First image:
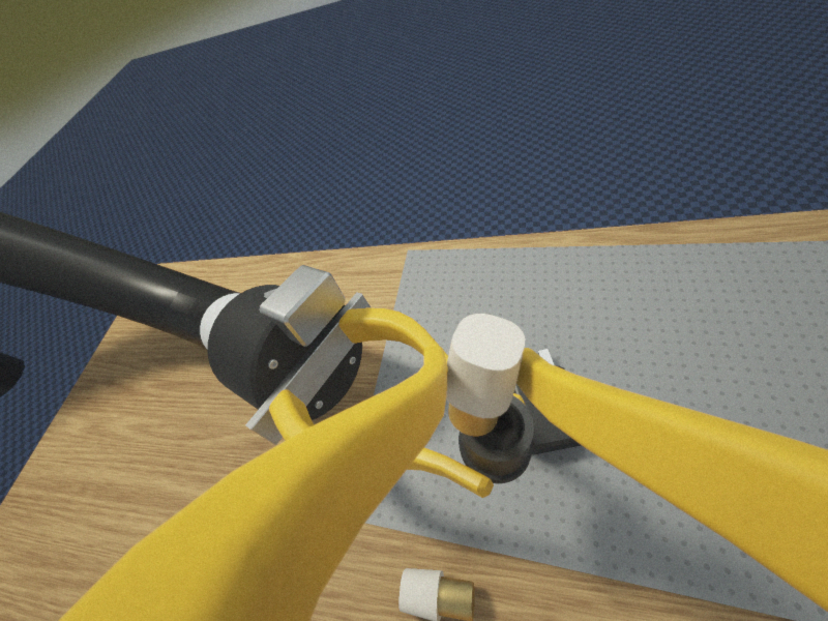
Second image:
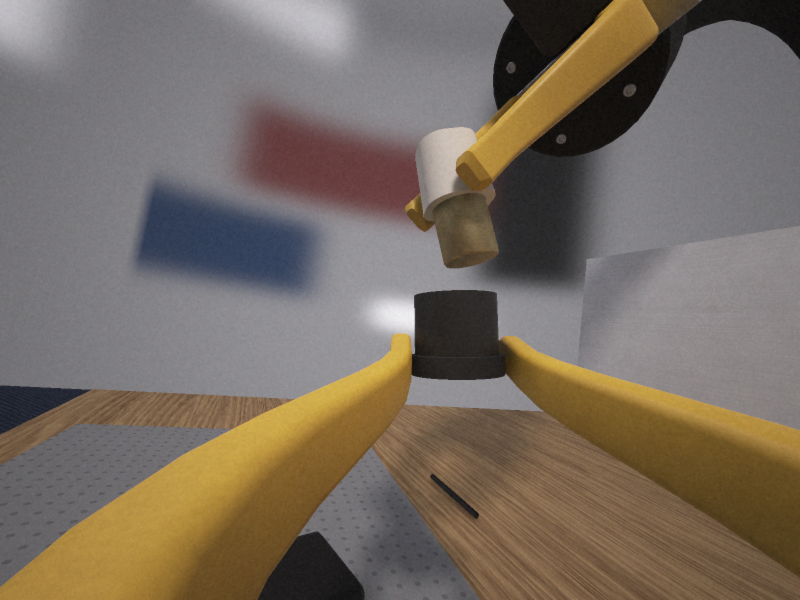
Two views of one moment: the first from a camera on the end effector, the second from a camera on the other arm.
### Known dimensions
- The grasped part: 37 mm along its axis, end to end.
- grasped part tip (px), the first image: (472, 413)
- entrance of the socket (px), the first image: (495, 423)
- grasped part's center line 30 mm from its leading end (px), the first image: (484, 357)
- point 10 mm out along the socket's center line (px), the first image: (496, 412)
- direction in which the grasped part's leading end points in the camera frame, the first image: [0.01, 0.72, 0.69]
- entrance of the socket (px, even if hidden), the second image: (454, 295)
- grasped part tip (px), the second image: (471, 260)
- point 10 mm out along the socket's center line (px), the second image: (453, 263)
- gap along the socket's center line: 9.6 mm
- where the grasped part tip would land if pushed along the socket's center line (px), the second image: (472, 292)
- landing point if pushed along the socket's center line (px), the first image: (473, 424)
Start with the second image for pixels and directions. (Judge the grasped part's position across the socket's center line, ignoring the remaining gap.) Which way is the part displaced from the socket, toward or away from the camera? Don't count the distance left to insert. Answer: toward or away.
toward
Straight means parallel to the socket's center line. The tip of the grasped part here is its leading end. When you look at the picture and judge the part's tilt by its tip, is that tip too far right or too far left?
The tip is too far right.
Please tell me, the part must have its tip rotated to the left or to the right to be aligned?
To the left.
